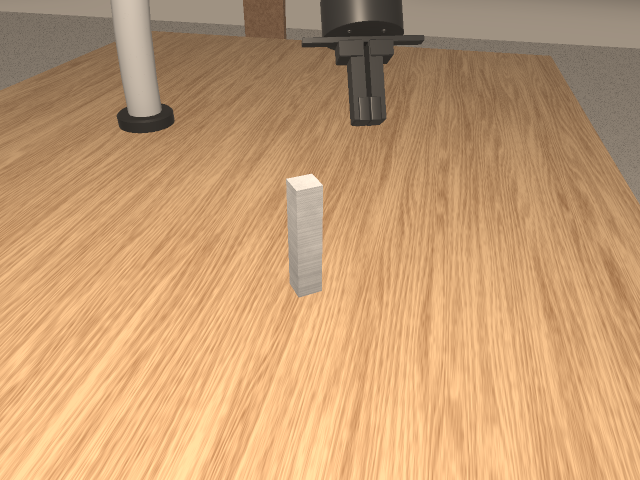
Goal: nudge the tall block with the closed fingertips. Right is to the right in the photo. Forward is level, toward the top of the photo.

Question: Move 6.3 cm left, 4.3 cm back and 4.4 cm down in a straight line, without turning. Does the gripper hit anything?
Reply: No
